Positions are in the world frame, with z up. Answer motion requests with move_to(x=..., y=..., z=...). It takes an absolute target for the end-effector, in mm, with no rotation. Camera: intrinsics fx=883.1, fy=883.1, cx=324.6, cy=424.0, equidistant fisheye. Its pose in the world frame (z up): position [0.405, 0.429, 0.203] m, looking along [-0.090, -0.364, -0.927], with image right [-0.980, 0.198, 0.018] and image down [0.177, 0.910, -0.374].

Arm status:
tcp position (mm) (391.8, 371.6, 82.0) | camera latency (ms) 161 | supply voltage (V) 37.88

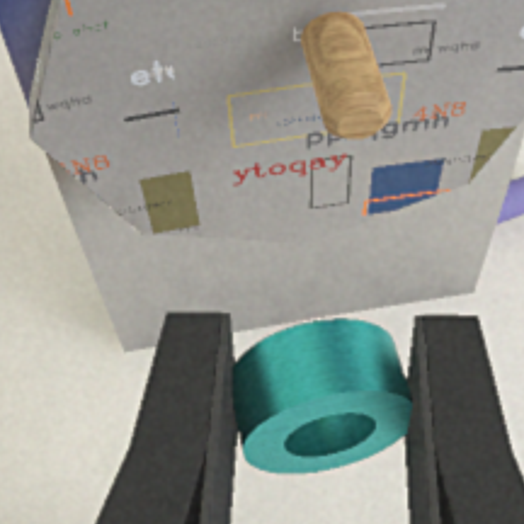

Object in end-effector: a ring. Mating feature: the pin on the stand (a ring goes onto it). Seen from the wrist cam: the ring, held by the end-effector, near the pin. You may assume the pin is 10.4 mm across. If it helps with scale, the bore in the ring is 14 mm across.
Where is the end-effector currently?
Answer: (391.8, 371.6, 82.0)

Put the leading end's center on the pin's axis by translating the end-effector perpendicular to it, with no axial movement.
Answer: move_to(x=379.6, y=371.6, z=105.4)

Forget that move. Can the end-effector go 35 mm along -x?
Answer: move_to(x=356.8, y=371.6, z=82.0)
